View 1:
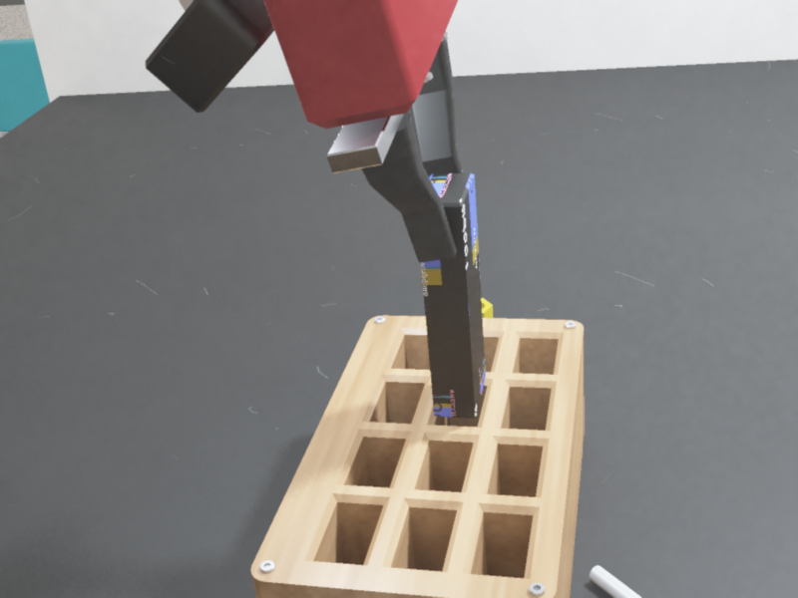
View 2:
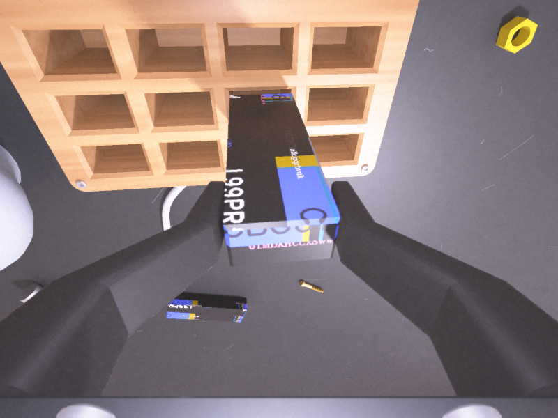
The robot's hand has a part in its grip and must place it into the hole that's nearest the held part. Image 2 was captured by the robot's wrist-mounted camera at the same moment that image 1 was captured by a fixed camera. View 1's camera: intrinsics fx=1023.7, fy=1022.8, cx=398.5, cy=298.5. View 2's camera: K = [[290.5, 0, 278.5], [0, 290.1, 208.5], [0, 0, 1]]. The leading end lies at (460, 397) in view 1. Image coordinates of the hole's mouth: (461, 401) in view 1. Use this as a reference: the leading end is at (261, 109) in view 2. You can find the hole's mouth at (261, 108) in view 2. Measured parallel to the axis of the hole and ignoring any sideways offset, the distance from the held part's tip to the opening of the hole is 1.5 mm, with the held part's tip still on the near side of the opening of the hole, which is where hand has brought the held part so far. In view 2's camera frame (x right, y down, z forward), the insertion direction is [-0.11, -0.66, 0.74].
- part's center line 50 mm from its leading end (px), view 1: (452, 280)
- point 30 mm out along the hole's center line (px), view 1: (456, 332)
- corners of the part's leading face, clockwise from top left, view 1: (449, 378), (483, 379), (473, 418), (437, 416)
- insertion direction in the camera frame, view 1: [0.09, 0.88, 0.46]
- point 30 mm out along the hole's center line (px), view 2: (266, 138)
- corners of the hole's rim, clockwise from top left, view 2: (228, 92), (292, 90), (290, 123), (232, 125)
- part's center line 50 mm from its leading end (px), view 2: (270, 168)
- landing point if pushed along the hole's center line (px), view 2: (261, 108)
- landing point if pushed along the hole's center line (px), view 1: (461, 400)
